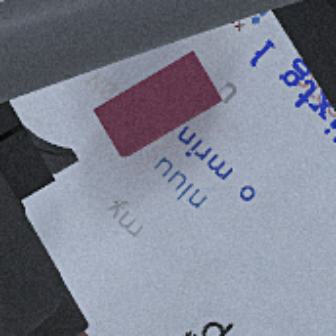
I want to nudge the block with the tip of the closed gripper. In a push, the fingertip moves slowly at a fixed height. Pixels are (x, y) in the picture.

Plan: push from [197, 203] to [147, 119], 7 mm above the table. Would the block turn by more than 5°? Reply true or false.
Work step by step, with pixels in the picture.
In the picture, it goes mostly up.
The center of mass is at [159, 104].
The push's line passes left of the center of mass.
Pushing up, left of the center of mass, turns it clockwise.
Answer: true
